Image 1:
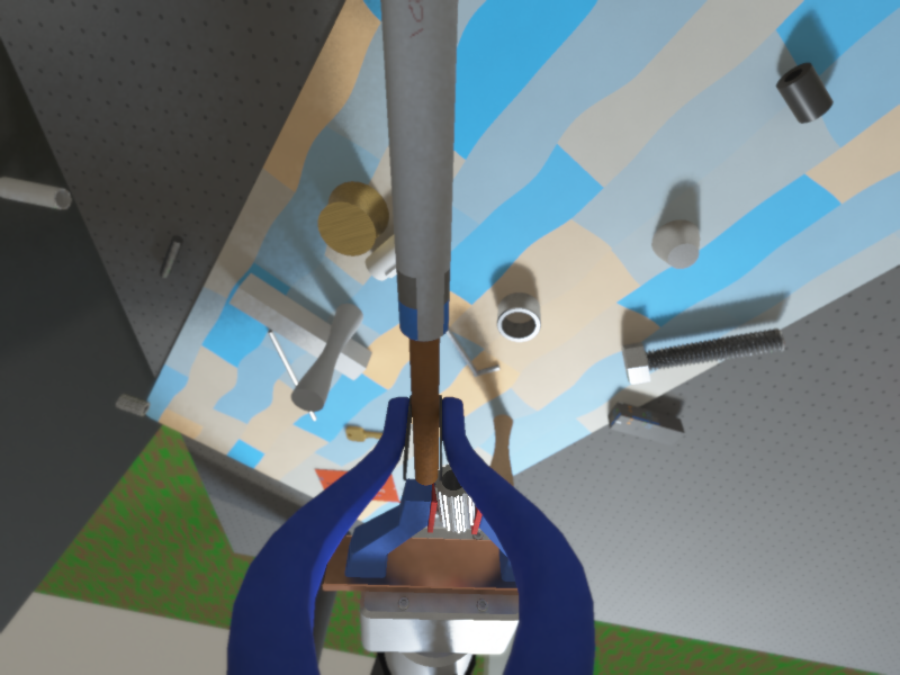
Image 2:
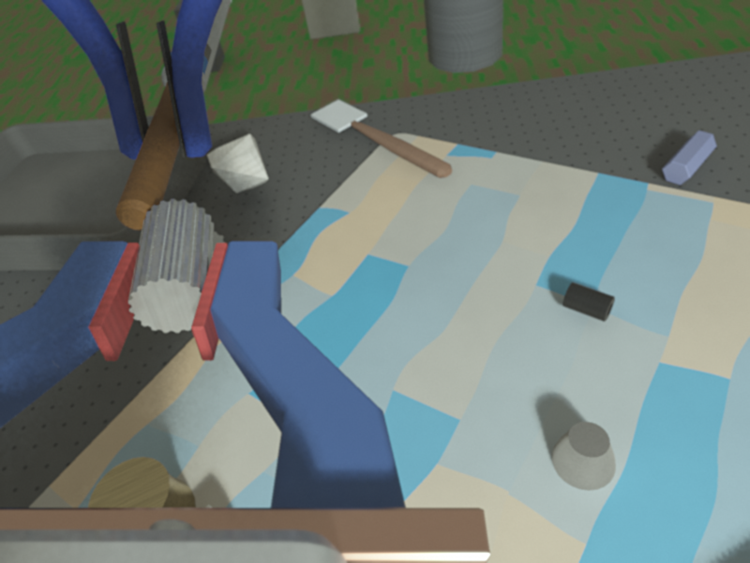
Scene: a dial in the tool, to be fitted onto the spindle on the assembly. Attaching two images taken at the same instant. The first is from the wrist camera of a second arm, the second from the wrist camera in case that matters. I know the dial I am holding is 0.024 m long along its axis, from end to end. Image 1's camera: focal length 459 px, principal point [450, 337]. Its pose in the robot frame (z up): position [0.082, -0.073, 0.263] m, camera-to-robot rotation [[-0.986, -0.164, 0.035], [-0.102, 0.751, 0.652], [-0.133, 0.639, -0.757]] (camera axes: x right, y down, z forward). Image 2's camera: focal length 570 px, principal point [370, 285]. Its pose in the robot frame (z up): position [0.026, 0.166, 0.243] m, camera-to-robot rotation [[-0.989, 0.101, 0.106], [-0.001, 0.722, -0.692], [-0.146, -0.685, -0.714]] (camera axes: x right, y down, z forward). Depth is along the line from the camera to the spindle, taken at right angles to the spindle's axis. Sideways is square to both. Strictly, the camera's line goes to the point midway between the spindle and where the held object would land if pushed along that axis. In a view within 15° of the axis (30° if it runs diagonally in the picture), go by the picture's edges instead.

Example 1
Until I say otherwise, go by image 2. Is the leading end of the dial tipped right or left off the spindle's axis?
Left

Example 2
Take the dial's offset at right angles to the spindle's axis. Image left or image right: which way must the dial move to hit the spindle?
Image left

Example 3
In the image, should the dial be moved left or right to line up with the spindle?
Left

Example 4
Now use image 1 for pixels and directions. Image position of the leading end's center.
[453, 479]

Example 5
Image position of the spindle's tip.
[426, 477]

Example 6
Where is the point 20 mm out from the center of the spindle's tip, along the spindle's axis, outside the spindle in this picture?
[426, 507]

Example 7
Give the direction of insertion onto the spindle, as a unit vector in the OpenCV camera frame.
[0.02, -0.77, -0.63]

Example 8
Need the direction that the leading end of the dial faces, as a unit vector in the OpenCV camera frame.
[-0.07, -0.77, -0.63]

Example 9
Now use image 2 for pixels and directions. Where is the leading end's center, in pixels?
[179, 226]

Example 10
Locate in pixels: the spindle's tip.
[134, 219]

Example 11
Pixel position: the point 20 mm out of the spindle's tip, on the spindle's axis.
[111, 283]

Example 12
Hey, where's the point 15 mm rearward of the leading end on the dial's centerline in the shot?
[173, 274]

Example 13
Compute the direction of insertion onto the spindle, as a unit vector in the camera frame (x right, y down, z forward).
[-0.08, -0.70, 0.71]

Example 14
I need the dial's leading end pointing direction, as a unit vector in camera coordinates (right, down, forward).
[-0.16, -0.69, 0.70]

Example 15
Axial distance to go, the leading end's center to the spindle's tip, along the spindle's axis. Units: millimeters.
2.5 mm

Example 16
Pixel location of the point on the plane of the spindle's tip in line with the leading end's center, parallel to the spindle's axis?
[181, 219]

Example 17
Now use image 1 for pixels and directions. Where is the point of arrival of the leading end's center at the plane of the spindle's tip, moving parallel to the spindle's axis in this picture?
[453, 475]

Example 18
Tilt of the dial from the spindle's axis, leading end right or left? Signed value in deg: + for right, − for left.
-5.1

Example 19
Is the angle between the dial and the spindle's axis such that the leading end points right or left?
Left

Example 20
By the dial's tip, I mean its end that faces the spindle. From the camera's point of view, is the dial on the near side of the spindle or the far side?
The far side.

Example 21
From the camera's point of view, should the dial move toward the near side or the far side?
Toward the near side.
